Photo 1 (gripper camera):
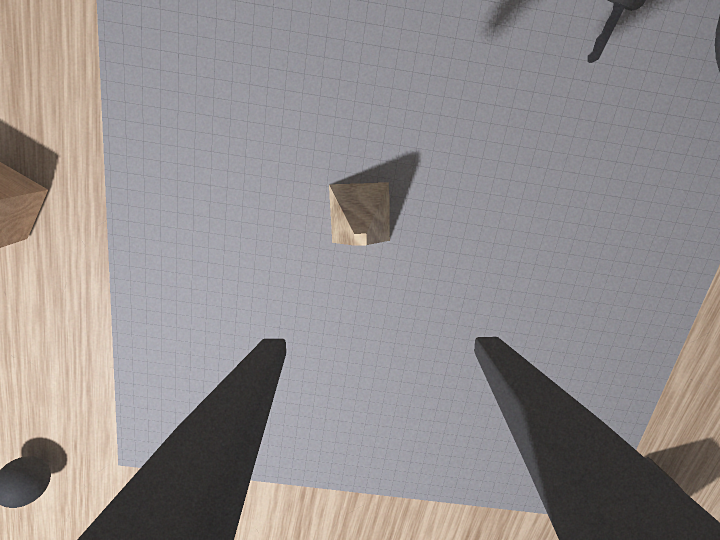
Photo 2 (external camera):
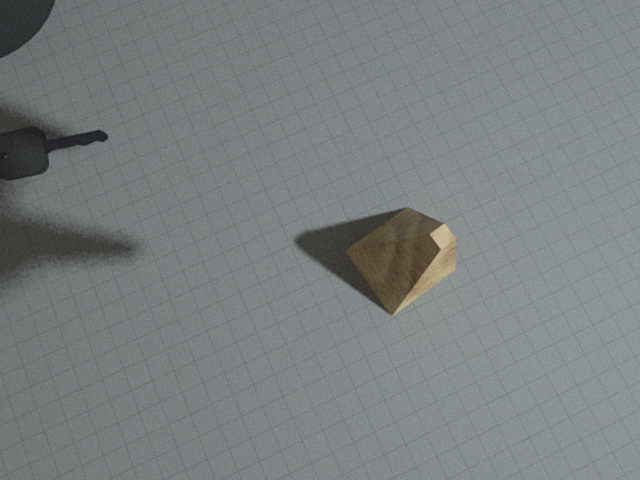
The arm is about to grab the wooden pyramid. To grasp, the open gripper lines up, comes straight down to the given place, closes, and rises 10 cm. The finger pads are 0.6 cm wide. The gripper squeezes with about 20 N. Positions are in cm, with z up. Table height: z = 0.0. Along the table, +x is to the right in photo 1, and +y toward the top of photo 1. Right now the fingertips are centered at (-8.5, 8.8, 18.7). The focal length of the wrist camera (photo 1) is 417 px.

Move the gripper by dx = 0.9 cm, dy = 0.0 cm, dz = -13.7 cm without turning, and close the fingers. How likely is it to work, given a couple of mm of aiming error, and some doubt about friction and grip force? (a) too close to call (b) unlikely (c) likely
c

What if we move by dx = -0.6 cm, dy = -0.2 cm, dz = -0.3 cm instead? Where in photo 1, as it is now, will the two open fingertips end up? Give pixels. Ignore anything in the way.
(266, 347) and (448, 346)

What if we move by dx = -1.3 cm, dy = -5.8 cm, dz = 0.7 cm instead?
(249, 529) and (418, 528)
